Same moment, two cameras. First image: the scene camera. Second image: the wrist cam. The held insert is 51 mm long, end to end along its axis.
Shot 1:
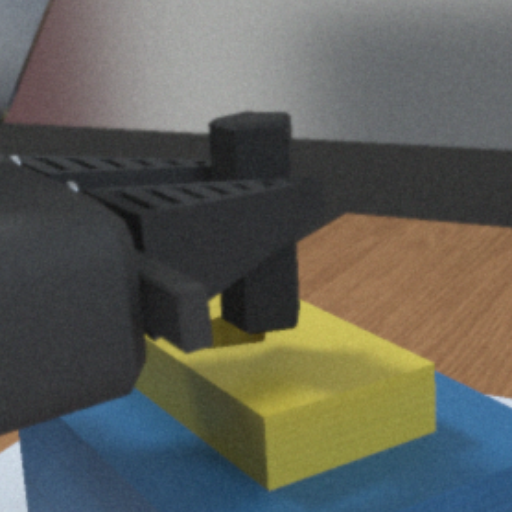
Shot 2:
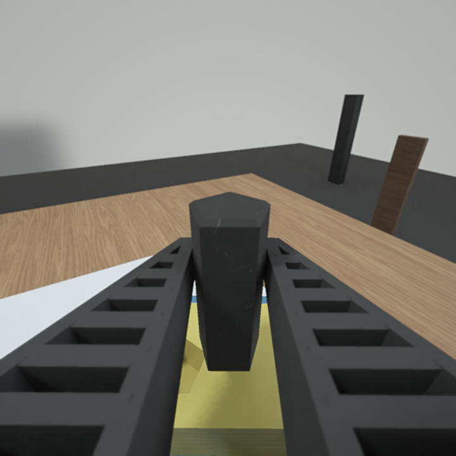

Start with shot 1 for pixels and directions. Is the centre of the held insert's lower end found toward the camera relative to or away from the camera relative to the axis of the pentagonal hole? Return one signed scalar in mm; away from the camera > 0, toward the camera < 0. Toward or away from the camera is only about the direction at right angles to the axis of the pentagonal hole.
-17.5

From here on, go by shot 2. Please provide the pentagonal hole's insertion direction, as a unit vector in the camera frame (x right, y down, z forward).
[0.00, 0.88, 0.48]

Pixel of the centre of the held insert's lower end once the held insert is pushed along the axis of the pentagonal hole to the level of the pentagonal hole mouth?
(228, 364)

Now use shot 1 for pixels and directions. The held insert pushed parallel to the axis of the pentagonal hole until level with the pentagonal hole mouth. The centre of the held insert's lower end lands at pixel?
(266, 354)

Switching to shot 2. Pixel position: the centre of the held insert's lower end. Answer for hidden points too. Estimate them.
(228, 348)

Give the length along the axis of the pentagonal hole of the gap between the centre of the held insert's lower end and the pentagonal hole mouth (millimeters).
8.8

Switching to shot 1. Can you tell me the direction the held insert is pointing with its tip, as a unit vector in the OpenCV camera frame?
[0.05, 0.97, 0.24]

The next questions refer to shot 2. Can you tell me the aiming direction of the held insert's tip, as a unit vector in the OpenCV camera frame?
[0.00, 0.88, 0.48]

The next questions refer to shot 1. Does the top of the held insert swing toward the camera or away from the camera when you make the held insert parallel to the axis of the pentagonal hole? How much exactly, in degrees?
0°

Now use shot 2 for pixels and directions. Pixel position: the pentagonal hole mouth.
(172, 363)

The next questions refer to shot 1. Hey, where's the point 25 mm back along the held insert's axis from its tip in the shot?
(258, 224)

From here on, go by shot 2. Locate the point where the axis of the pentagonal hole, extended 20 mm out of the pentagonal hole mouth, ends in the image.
(165, 323)

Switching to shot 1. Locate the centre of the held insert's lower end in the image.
(264, 321)

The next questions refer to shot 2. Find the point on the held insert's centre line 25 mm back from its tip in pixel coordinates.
(229, 291)

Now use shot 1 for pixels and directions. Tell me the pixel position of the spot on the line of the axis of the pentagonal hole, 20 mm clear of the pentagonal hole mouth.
(223, 259)

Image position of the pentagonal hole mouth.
(228, 331)
